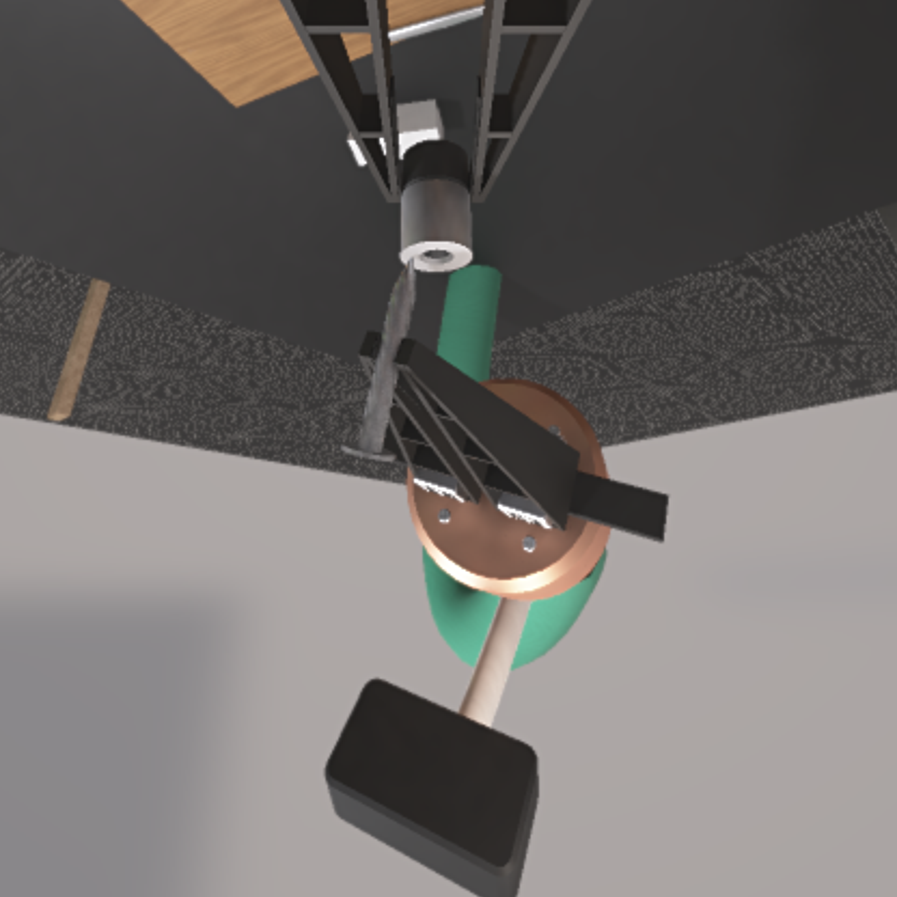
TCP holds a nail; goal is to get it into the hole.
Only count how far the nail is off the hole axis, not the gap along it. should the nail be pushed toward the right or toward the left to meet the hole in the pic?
toward the right

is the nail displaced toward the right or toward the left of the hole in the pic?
toward the left

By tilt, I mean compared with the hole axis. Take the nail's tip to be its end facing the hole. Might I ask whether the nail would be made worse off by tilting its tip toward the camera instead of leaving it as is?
Yes

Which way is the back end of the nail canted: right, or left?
It's canted left.

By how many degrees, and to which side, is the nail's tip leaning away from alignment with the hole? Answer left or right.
12 degrees, right

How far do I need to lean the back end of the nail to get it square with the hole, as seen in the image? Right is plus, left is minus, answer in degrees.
12°
